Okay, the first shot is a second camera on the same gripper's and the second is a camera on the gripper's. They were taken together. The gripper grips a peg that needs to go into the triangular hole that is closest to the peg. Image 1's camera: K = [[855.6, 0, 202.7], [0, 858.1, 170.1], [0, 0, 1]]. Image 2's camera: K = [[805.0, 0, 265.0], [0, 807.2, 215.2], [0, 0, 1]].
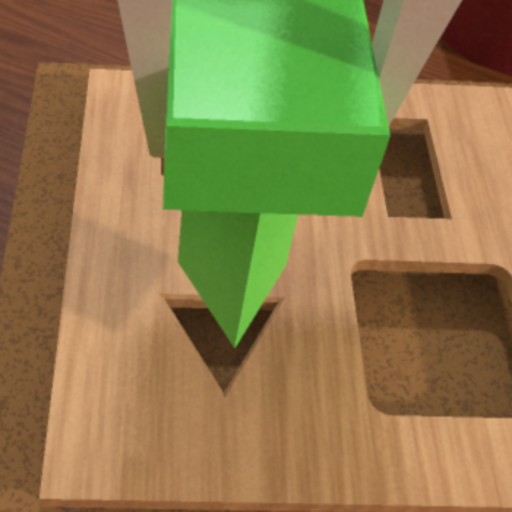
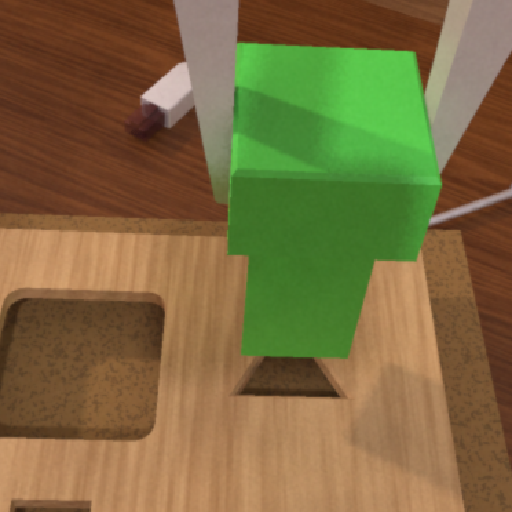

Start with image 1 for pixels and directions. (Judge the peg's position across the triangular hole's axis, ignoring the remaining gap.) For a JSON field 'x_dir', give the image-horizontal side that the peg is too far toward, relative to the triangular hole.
right
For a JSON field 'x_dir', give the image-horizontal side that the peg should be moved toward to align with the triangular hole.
left
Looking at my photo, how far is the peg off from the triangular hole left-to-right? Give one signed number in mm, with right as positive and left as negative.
+1.0 mm
